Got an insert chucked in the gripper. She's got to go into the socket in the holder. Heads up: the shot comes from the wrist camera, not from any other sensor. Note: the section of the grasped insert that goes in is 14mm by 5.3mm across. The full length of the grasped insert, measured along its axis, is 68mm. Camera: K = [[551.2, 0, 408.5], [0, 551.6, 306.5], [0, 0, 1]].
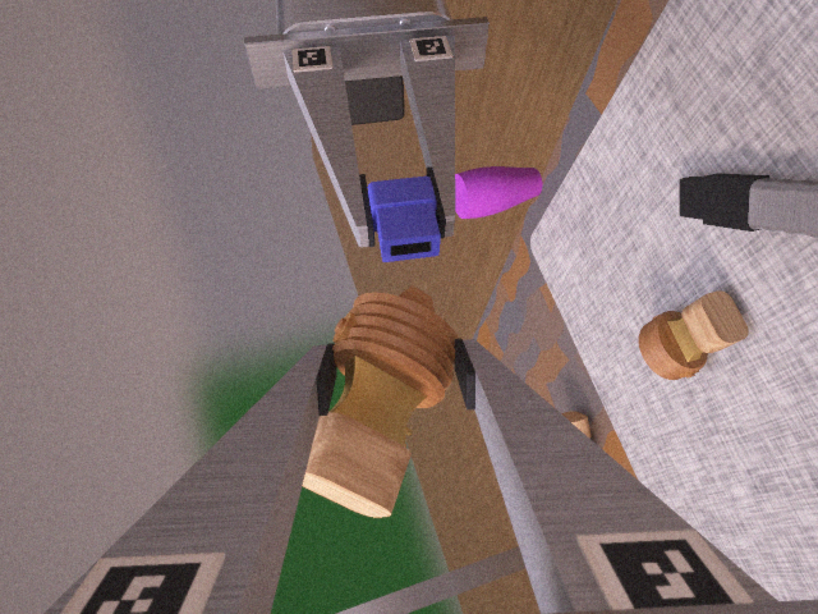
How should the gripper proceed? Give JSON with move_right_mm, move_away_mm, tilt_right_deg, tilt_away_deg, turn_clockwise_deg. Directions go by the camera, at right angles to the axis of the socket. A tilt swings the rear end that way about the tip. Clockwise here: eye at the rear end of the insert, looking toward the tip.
{"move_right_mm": 0.0, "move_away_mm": 0.0, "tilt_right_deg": 27, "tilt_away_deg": 5, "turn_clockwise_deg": -29}
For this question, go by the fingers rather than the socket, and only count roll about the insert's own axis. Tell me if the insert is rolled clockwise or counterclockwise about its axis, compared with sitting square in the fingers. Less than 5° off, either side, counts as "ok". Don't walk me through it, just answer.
Clockwise
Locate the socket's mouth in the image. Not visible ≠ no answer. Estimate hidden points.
(411, 248)
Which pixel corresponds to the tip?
(420, 293)
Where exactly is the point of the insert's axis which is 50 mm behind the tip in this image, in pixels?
(365, 432)
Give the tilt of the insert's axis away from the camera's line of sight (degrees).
56°
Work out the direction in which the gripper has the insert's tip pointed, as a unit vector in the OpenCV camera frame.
[0.32, -0.79, 0.53]
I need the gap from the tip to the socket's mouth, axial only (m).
0.0188 m
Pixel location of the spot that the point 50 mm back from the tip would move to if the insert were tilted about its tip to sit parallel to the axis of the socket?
(450, 439)
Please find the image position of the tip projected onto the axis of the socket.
(420, 293)
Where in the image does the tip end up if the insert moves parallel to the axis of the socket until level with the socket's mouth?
(411, 248)
